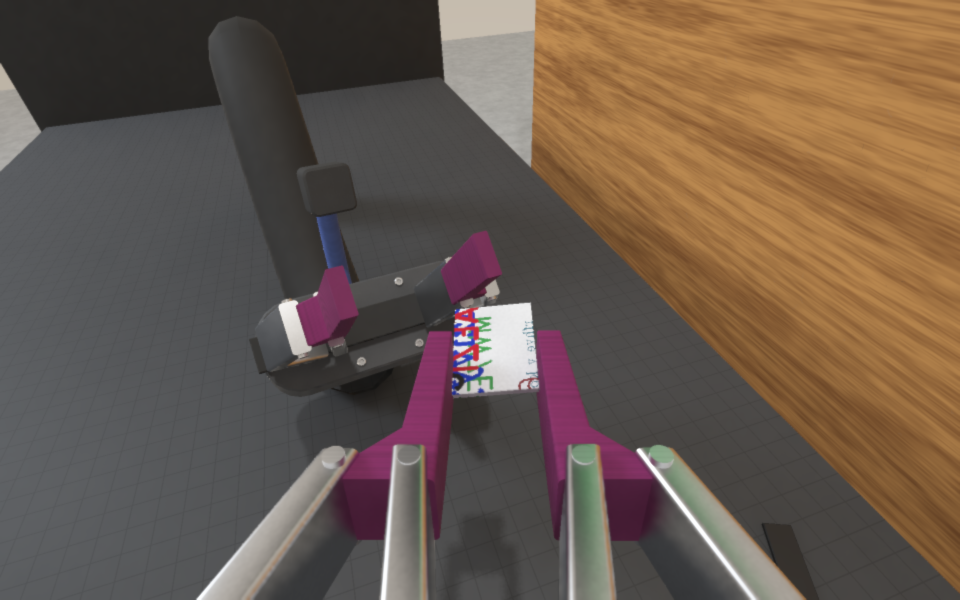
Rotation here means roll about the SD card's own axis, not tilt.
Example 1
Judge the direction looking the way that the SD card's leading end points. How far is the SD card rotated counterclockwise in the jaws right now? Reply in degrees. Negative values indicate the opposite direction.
+6
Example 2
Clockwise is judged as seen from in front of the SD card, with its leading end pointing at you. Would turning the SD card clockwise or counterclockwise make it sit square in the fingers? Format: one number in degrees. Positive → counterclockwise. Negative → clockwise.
+6
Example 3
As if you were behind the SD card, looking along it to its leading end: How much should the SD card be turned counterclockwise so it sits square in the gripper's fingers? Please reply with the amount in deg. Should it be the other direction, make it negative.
-6
